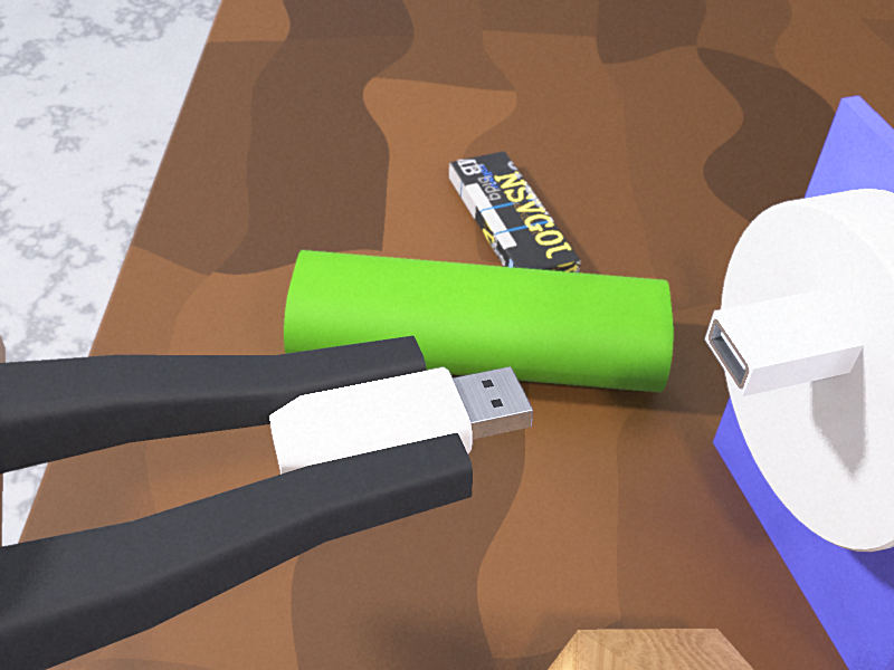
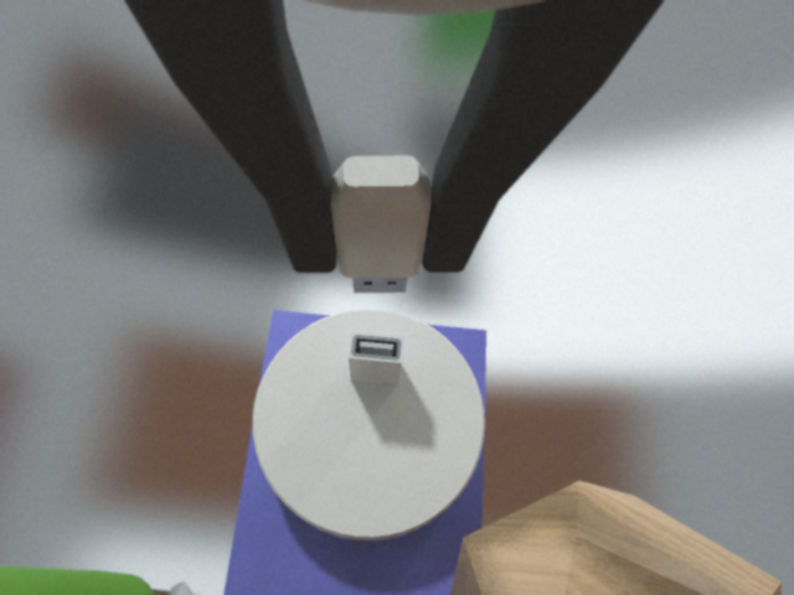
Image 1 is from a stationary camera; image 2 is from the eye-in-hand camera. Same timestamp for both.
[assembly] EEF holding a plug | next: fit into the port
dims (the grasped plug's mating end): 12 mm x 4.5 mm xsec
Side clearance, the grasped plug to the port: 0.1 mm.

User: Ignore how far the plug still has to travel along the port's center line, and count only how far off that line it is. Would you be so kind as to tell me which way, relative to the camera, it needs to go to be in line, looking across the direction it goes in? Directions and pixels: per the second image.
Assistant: Toward the camera

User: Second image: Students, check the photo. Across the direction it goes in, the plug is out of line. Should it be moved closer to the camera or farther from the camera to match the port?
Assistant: Closer

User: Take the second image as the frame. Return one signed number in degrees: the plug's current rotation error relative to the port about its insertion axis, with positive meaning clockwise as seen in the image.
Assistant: -6
